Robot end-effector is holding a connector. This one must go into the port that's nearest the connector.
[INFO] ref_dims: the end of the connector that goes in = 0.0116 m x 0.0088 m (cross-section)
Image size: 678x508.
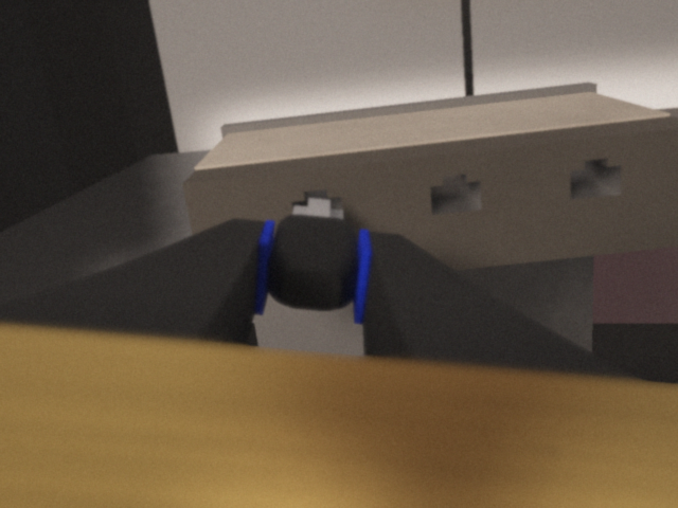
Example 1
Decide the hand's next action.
Tilt the connector's back end 3.4° toward the camera, pivoting on its tip. Turn it 12.3° counterclockwise, as seen from its back end. Then push it straight in.
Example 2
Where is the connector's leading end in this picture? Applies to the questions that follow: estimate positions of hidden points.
(317, 220)
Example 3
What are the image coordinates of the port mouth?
(318, 213)
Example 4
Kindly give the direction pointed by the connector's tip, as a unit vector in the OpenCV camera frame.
[0.00, -0.40, 0.92]
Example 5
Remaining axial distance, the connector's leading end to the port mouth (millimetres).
6 mm
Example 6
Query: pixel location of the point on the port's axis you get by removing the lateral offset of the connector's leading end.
(317, 220)
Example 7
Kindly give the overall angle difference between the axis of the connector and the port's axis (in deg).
3.4°
